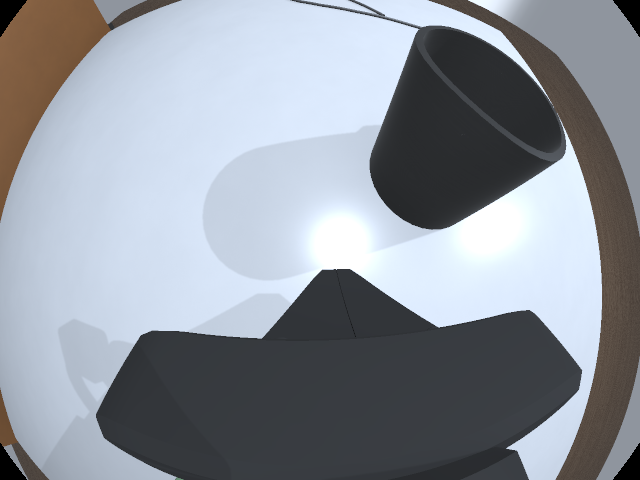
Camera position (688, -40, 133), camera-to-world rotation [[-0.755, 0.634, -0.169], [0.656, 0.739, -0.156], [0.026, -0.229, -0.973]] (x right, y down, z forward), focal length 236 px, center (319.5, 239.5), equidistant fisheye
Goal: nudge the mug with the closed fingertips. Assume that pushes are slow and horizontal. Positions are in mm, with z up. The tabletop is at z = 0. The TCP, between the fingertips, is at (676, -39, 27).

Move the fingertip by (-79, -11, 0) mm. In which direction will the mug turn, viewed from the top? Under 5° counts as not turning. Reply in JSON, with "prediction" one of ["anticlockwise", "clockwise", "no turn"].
{"prediction": "no turn"}
